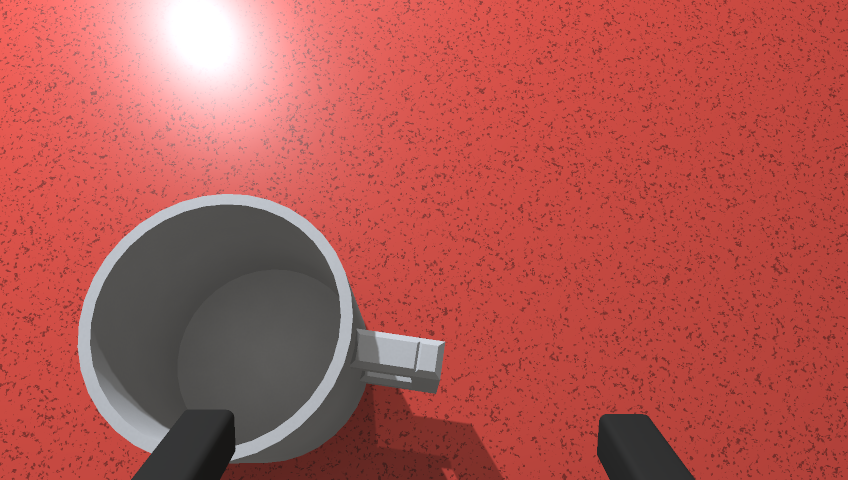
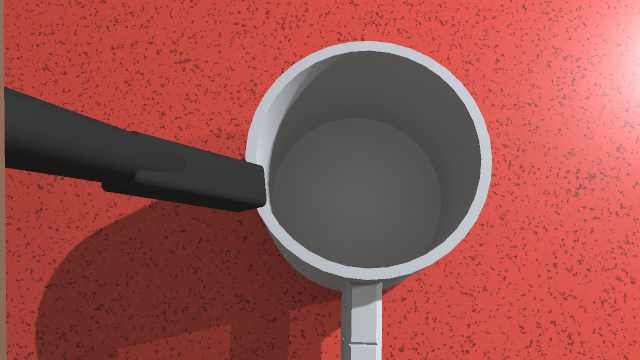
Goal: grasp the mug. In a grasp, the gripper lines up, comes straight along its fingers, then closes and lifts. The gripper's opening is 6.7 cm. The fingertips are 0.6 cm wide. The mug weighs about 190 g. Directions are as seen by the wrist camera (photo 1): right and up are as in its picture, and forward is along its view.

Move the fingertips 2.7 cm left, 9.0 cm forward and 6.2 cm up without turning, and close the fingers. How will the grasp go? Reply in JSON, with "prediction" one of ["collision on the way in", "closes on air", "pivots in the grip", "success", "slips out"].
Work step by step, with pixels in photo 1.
Open fingertips: (233, 158) and (440, 161)
Their height above the table: 7.3 cm
Way in: clear.
Between the pads: nothing. They close 0.7 cm to the side of it.
Answer: {"prediction": "closes on air"}

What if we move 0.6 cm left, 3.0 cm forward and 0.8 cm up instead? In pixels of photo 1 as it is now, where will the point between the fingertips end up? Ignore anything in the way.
(390, 360)

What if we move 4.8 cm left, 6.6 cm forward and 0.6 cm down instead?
(252, 385)

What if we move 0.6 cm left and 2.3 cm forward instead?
(388, 402)

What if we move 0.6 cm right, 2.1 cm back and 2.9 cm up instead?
(452, 283)

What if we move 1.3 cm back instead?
(415, 456)

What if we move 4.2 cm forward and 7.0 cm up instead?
(418, 103)

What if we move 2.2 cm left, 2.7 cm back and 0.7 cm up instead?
(263, 437)
